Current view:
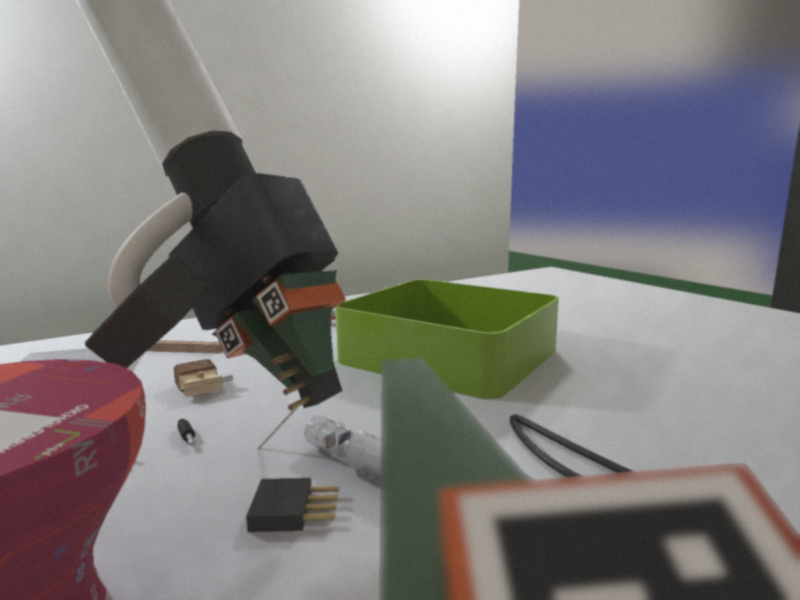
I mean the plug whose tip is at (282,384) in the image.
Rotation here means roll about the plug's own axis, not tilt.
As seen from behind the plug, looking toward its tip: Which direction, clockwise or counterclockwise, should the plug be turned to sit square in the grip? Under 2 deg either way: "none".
clockwise
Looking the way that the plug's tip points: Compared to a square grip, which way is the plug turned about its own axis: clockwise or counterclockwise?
counterclockwise
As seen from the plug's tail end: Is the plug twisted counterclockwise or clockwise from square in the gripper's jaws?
counterclockwise
